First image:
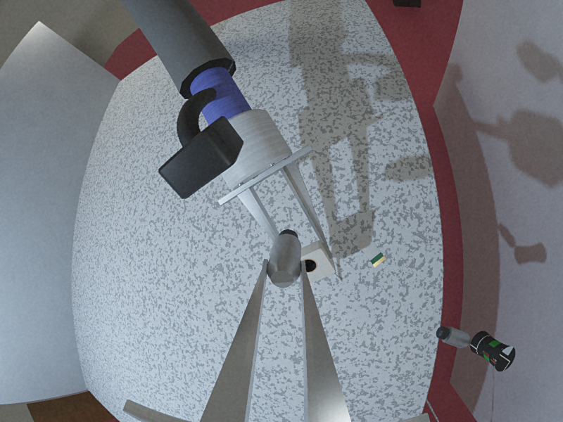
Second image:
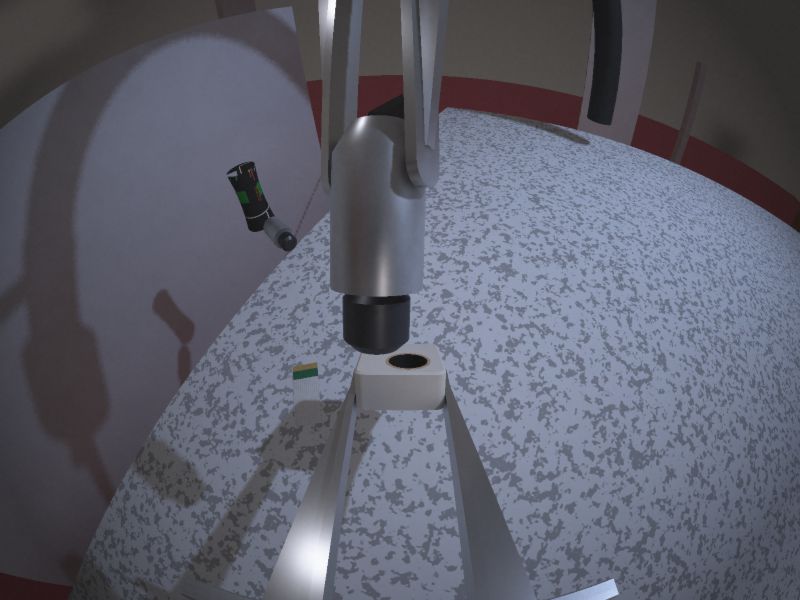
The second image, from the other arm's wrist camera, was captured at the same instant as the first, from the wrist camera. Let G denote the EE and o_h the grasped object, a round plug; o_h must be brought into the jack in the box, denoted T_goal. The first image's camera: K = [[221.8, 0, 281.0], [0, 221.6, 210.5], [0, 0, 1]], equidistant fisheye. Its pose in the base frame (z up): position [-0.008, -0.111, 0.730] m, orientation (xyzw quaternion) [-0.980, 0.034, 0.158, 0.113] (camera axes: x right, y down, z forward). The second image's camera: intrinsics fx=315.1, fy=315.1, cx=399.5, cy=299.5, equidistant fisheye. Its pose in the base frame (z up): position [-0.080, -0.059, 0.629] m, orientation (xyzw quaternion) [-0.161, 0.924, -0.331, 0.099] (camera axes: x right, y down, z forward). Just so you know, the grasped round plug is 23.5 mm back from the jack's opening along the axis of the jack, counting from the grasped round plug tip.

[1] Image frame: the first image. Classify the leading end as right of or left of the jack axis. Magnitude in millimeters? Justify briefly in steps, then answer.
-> Leading end at (288, 236), jack at (308, 265)
Gap along the axis ≈ 23.5 mm
Pushed straight in, it lands at (289, 222)
Its miss has a component of 18.3 px left
Scale that way ≈ 1.09 px/mm
Offset = 18.3 / 1.09 = 16.8 mm
Answer: 16.8 mm left
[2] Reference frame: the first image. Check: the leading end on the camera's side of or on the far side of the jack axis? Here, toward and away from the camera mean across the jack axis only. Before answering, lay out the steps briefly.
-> The first image: leading end at (288, 236), jack at (308, 265)
The second image: leading end at (376, 346), jack at (408, 360)
Let g be the gap along the axis, d the offset away from the first image's camera, and s the offset to the right in the first image
s ≈ -16.7 mm
In the first image it looks -23.4 mm out along the axis: 0.62 g + 0.78 d + 0.05 s = -23.4
In the second image it looks 3.4 mm out along the axis: 0.93 g + 0.33 d + 0.17 s = 3.4
Solving: g = 23.6 mm, d = -47.7 mm
Answer: camera's side
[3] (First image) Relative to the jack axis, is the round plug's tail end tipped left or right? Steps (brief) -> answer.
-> Leading end at (288, 236)
50 mm back along its center line: (282, 279)
If it were straight, that would be at (285, 280)
The difference has a component of 3.0 px left
At about 1.72 px/mm, that's 3.0 / 1.72 = 1.7 mm
Its tail end leans asin(1.7 / 50) = 2° that way, so its leading end points right
Answer: left
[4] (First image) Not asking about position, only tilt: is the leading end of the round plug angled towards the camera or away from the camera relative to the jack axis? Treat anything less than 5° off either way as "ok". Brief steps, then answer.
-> Leading end at (288, 236)
50 mm back along its center line: (282, 279)
If it were straight, that would be at (285, 280)
The difference has a component of 1.2 px towards the camera
At about 1.26 px/mm, that's 1.2 / 1.26 = 1.0 mm
Its tail end leans asin(1.0 / 50) = 1° that way, so its leading end points away from the camera
Answer: ok
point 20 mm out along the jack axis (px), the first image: (309, 279)
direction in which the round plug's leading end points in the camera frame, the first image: [0.10, -0.40, 0.91]
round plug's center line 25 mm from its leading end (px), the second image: (377, 237)
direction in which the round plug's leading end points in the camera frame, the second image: [-0.02, 0.98, 0.22]
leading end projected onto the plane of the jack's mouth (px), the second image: (378, 430)
